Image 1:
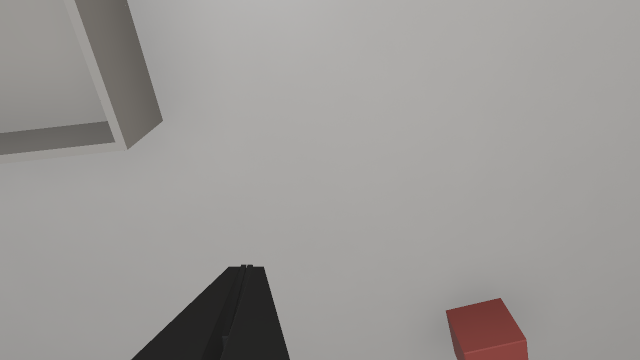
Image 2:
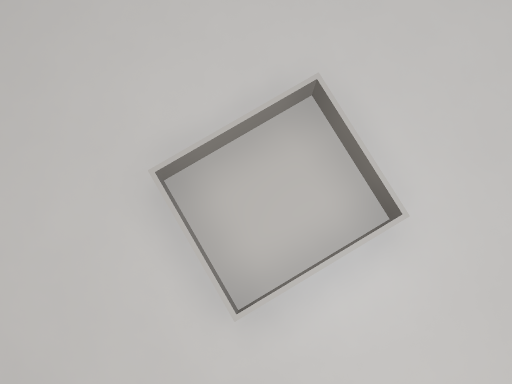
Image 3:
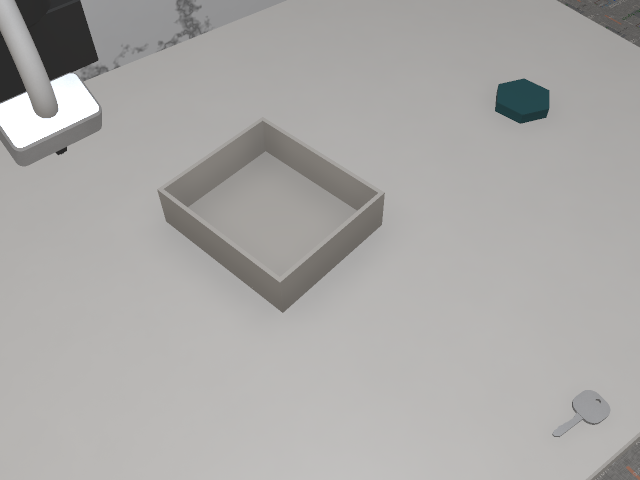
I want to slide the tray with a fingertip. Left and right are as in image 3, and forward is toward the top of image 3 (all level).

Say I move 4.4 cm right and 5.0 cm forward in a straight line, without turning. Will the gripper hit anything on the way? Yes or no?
No
